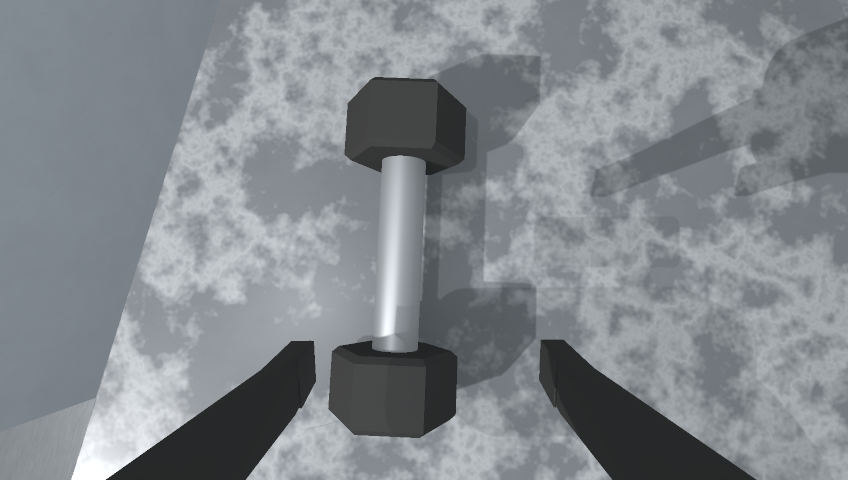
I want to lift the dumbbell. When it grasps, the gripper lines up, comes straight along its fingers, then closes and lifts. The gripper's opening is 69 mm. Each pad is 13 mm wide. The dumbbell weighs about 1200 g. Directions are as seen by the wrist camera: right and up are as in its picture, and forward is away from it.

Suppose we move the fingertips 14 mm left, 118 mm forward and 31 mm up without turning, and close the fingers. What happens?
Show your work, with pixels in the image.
Open fingertips: (344, 250) and (460, 249)
Their height above the table: 5 mm
Way in: clear.
The fingers overlap it by 38 mm from their tips.
Width at the pads: 21 mm
Once gripped, the pads press on it about 10° from head-on.
Weight: about 1200 g
Center of mass: (399, 253)
The pads can hold that.
Answer: It's held firmly, and lifts cleanly.

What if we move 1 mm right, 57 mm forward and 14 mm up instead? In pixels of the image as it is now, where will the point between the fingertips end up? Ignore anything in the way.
(427, 290)
